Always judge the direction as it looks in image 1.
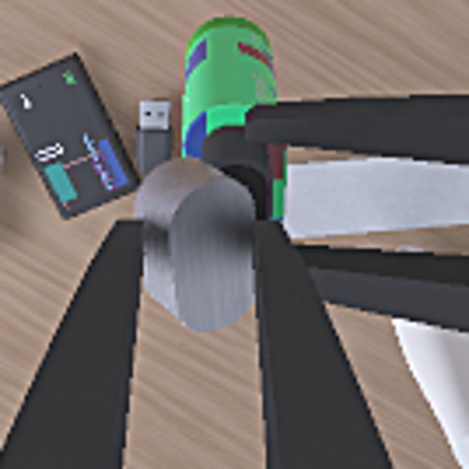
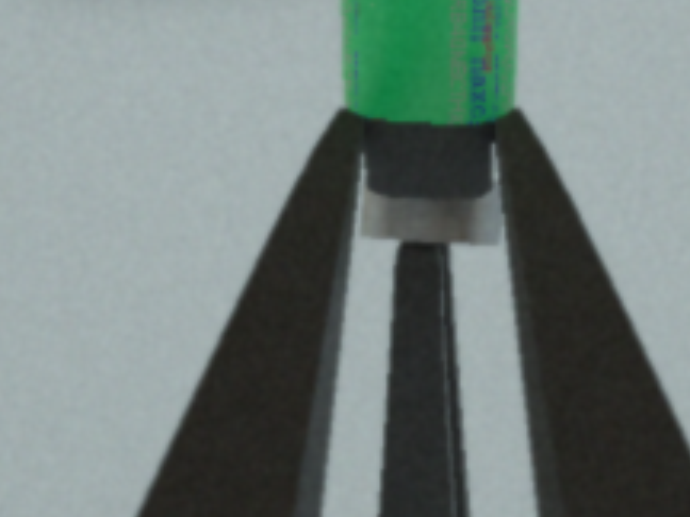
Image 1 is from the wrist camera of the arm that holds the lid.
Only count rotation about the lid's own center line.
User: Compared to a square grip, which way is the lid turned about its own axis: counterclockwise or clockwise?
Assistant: Counterclockwise
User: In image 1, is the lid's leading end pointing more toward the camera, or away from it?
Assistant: Away
